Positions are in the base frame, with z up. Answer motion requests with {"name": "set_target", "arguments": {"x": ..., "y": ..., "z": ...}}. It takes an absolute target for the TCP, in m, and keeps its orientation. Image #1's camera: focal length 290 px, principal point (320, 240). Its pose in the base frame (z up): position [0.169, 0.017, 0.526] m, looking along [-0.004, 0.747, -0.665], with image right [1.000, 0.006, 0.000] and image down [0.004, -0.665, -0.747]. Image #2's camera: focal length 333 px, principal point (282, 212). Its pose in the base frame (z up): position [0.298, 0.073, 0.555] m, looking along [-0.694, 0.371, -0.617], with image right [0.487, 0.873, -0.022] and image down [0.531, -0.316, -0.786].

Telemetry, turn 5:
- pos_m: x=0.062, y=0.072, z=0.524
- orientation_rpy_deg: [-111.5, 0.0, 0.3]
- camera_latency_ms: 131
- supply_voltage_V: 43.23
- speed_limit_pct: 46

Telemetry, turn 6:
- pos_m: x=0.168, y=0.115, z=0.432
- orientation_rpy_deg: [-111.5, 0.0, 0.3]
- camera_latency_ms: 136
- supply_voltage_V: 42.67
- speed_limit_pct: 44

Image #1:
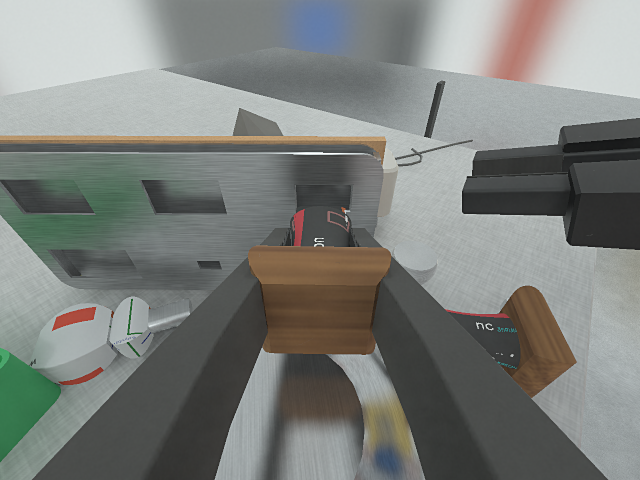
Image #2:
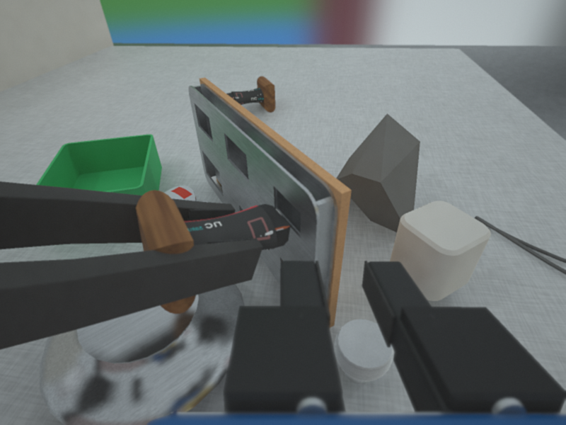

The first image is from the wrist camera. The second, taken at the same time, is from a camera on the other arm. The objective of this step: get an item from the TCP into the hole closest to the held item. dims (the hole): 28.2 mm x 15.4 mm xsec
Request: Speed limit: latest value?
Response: 44%
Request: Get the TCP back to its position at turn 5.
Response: {"name": "set_target", "arguments": {"x": 0.062, "y": 0.072, "z": 0.524}}
